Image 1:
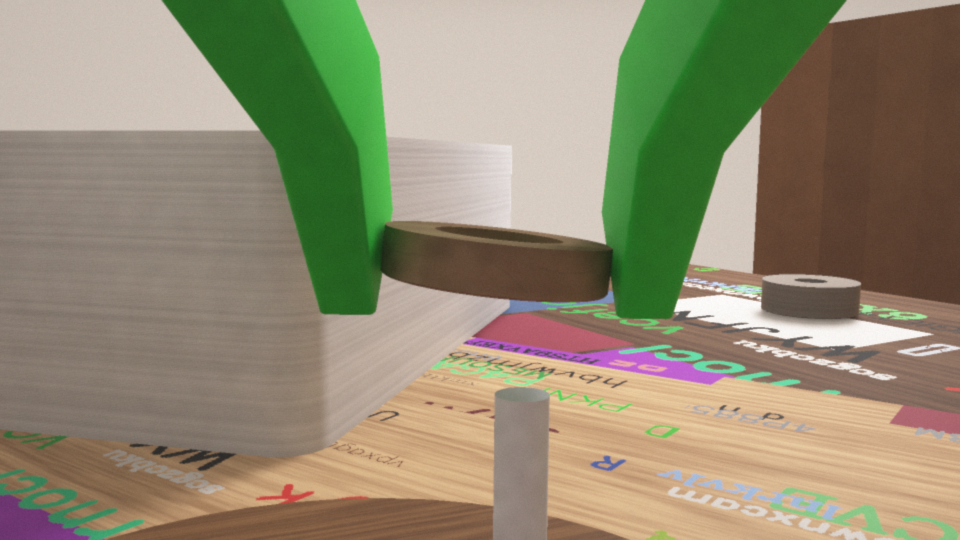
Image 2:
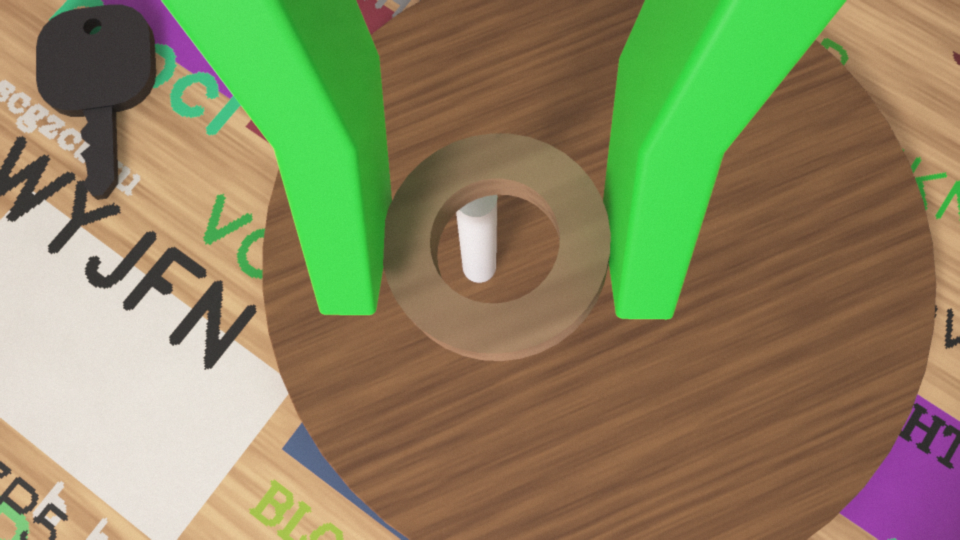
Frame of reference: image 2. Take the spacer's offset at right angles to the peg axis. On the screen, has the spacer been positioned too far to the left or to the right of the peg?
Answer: It has been positioned too far to the right.
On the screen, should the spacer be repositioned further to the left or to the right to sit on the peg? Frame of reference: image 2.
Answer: It should be repositioned further to the left.
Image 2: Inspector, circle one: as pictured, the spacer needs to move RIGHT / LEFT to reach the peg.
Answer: Left
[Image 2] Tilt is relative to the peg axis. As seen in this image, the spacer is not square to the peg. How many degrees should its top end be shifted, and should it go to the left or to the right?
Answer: 6 degrees, to the right
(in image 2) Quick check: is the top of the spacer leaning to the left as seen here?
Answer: Yes.
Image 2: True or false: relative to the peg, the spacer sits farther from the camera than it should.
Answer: False
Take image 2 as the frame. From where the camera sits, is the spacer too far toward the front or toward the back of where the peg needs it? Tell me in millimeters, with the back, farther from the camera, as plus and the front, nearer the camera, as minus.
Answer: -13 mm
